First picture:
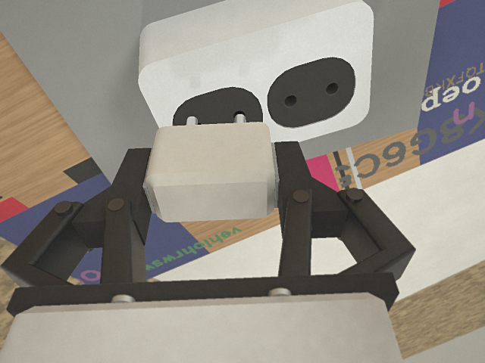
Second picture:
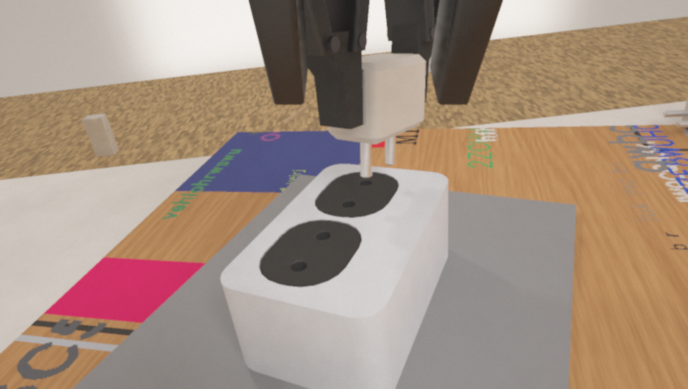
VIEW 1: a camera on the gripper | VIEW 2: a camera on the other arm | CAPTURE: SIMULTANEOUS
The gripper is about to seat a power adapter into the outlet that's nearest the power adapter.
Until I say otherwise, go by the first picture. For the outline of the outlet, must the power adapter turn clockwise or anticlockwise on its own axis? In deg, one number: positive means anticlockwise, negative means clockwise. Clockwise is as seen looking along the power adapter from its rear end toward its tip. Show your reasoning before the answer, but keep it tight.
Across its tip, its midline runs from (187, 120) to (245, 117)
Matched to the outlet, that would run from (188, 124) to (244, 113)
So it's rolled about 10° clockwise
So: 10
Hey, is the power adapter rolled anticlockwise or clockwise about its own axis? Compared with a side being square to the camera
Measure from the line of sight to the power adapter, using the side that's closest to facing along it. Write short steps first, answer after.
Across its tip, its midline runs from (187, 120) to (245, 117)
Square to the camera, that would run from (186, 117) to (245, 120)
So it's rolled about 7° anticlockwise
So: anticlockwise
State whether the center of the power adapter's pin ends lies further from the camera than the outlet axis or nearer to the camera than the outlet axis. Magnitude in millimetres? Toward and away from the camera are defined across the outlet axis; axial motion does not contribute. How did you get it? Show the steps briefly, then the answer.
The first picture: tip at (216, 119), outlet at (218, 122)
The second picture: tip at (378, 170), outlet at (357, 192)
Let g be the gap along the axis, d the offset away from the first picture's camera, and s the offset to the right in the first picture
s ≈ -0.6 mm
In the first picture it looks -1.7 mm out along the axis: 0.59 g + 0.81 d = -1.7
In the second picture it looks 8.1 mm out along the axis: 0.88 g + 0.24 d - 0.42 s = 8.1
Solving: g = 11.8 mm, d = -10.7 mm
So: 10.7 mm nearer
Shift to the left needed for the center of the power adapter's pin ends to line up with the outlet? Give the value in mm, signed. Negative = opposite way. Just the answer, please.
-0.6
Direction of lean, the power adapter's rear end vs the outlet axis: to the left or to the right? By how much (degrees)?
9° left
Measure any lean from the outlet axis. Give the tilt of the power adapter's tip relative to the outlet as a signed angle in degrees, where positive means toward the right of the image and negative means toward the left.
+9°
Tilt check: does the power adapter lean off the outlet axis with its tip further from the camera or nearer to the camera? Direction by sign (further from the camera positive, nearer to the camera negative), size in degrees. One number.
0
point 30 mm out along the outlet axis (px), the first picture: (229, 167)
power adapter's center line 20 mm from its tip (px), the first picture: (214, 152)
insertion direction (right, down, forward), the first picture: [-0.18, -0.69, 0.70]
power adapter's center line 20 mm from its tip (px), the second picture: (378, 121)
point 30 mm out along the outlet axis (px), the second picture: (350, 126)
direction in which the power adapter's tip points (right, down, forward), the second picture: [0.03, 0.93, 0.36]
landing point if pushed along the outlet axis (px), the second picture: (380, 195)
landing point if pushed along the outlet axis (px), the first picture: (212, 102)
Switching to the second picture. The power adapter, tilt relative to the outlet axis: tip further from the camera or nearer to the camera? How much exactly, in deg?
8° nearer
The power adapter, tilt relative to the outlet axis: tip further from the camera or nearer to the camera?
nearer
